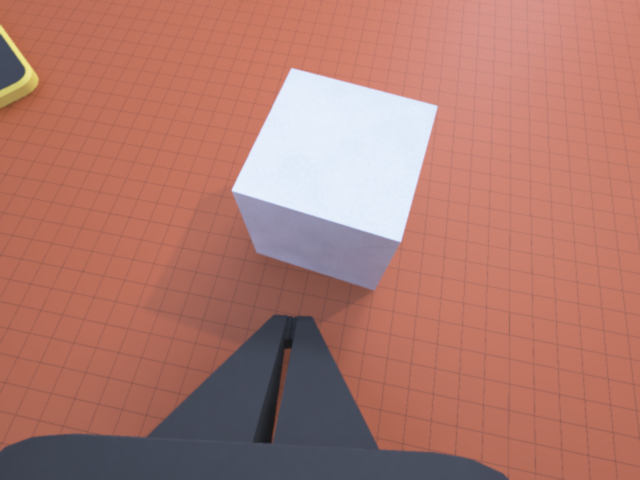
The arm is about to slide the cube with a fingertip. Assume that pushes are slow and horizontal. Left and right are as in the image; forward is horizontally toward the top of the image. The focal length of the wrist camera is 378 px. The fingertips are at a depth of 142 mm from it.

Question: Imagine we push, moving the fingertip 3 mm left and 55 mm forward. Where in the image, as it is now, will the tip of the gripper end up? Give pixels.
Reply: (290, 193)

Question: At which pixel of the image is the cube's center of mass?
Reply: (336, 188)

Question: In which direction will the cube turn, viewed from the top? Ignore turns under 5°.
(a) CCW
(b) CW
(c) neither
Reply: b
